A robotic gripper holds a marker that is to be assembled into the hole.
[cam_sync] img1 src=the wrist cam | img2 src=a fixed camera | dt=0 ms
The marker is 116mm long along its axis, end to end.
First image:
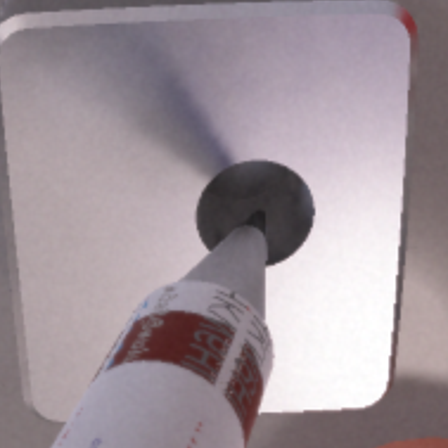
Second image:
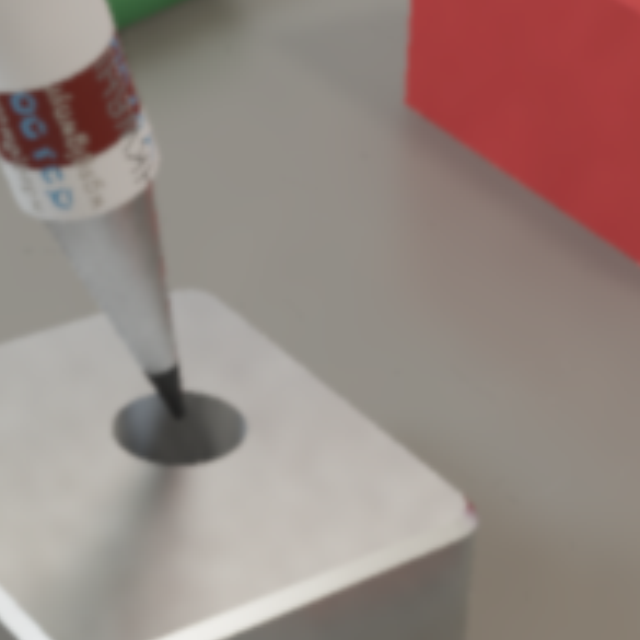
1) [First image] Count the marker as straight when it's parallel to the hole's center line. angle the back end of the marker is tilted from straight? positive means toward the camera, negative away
+6°
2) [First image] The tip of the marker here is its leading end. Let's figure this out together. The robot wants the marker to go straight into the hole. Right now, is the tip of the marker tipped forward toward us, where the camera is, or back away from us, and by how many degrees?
Back away from us, 6 degrees.
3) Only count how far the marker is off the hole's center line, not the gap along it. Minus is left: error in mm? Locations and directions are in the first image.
0.7 mm
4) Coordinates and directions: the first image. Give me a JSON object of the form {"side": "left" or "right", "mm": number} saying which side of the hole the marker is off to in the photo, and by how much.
{"side": "right", "mm": 0.7}
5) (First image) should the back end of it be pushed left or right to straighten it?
right
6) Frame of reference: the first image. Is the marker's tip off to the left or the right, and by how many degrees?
The right, 16°
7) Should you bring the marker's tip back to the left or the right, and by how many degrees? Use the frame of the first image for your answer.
The left, 16°
